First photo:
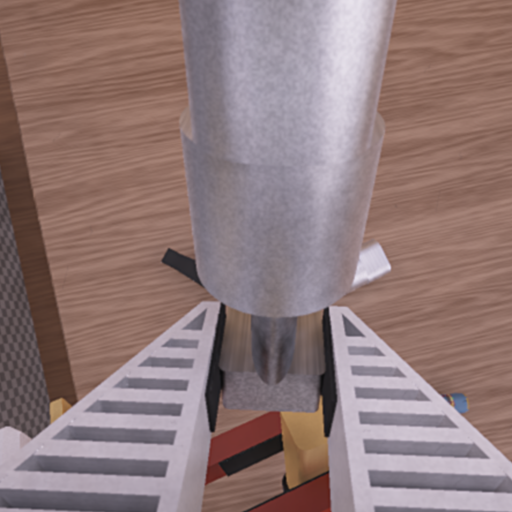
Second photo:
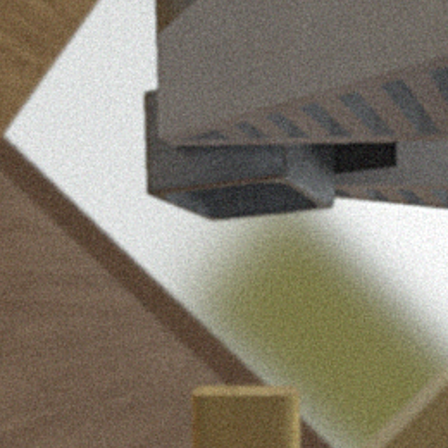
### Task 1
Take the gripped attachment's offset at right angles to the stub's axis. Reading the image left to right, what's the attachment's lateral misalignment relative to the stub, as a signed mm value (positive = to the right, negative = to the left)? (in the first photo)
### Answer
-11.1 mm
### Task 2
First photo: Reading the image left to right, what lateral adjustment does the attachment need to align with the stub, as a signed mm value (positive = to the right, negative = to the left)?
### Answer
+11.1 mm
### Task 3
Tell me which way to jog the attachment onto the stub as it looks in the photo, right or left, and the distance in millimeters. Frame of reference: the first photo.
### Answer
Right, 11.1 millimeters
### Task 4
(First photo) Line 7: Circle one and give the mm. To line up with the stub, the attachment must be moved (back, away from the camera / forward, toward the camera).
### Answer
Back, away from the camera, 4.4 mm
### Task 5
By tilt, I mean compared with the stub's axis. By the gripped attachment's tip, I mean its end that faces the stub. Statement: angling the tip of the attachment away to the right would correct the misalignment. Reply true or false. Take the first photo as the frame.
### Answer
true
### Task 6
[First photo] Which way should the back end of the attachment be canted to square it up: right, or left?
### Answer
It should be canted left.
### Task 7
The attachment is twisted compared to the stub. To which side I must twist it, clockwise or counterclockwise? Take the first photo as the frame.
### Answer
Counterclockwise
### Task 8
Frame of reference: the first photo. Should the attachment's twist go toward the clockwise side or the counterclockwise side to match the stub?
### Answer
counterclockwise
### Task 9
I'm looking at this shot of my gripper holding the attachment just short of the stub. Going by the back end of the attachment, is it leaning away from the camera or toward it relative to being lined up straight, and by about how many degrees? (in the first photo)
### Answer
Away from the camera, 3°
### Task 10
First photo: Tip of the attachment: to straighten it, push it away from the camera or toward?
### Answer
Away
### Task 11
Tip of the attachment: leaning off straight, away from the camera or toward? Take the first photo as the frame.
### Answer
Toward
